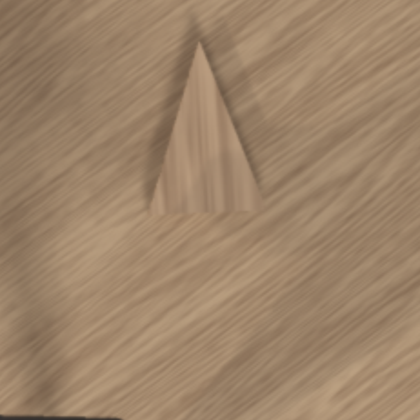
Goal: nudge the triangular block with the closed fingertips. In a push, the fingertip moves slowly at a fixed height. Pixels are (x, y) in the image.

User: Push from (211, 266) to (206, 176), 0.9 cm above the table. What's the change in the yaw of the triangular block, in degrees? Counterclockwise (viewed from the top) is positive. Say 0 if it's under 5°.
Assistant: 0
